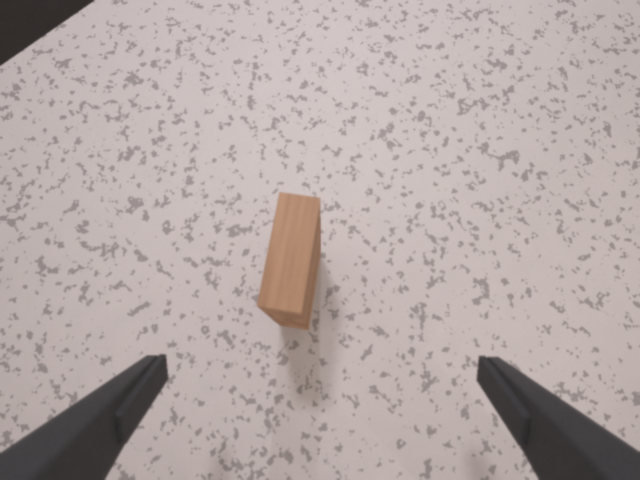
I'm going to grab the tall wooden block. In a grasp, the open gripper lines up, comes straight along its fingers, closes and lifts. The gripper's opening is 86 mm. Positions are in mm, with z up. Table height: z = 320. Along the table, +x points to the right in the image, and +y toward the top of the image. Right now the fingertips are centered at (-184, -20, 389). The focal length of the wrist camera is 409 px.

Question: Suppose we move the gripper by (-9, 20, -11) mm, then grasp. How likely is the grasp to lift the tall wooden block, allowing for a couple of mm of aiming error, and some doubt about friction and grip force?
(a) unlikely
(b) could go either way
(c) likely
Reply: c

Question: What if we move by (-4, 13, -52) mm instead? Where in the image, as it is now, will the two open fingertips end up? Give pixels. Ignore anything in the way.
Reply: (206, 330) and (416, 331)

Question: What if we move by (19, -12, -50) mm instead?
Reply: (260, 398) and (483, 399)

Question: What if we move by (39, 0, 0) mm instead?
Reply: (307, 366) and (617, 367)
